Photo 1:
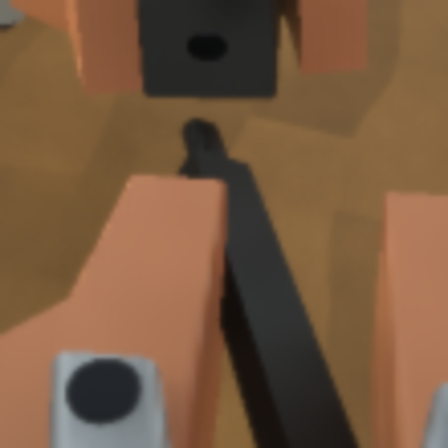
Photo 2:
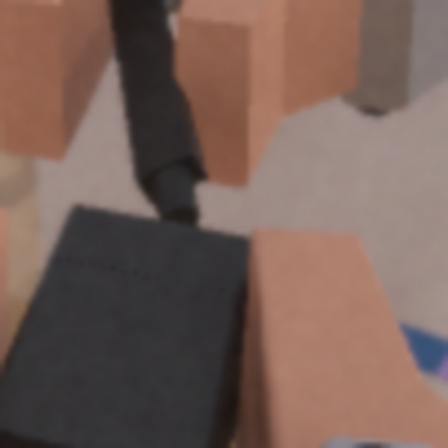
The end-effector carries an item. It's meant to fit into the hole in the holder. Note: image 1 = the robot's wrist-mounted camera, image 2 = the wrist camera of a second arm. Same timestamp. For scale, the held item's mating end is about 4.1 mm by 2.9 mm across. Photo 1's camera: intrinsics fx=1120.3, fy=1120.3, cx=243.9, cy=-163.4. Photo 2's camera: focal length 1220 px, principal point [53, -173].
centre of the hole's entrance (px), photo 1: [207, 47]
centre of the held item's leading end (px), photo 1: [199, 131]
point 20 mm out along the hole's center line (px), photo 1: [186, 161]
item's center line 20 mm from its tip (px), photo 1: [247, 269]
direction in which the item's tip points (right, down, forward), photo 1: [-0.24, -0.35, 0.90]
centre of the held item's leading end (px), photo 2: [179, 220]
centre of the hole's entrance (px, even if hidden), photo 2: [158, 289]
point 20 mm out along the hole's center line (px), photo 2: [198, 152]
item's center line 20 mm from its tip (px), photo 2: [156, 103]
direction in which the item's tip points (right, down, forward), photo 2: [0.03, 0.32, -0.95]
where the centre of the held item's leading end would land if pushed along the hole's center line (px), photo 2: [153, 310]
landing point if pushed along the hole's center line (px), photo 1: [210, 64]

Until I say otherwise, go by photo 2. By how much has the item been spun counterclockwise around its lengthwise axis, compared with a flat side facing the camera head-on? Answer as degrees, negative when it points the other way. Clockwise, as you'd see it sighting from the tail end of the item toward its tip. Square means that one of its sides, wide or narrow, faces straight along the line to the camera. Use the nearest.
-18

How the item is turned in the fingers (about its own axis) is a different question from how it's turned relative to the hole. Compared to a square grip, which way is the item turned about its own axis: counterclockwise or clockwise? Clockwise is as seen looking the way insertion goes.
clockwise

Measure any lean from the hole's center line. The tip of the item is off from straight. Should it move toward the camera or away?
away

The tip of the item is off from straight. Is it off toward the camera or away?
toward

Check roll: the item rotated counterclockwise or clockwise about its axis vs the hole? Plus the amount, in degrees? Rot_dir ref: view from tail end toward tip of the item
clockwise, 30°

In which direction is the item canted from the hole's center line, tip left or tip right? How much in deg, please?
right, 17°

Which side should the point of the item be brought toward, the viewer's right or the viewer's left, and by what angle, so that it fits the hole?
The viewer's left, 17°

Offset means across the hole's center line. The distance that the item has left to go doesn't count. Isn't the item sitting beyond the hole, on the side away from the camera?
Yes

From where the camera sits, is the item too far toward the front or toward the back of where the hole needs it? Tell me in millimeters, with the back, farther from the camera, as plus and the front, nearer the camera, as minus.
+2.3 mm
